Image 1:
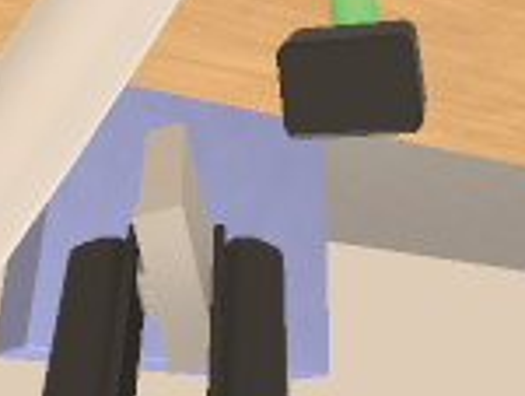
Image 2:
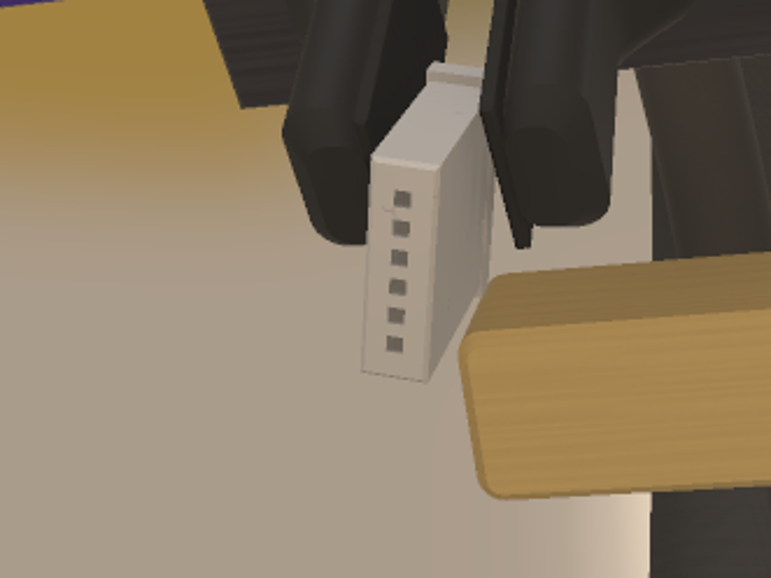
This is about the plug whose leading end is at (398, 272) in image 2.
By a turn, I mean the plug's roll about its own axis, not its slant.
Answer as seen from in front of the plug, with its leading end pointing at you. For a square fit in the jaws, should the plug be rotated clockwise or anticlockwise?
anticlockwise
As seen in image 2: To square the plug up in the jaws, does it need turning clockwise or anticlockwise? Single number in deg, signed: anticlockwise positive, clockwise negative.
13
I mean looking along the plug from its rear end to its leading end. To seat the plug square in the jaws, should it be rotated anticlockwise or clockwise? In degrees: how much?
13° clockwise
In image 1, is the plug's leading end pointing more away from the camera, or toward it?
away
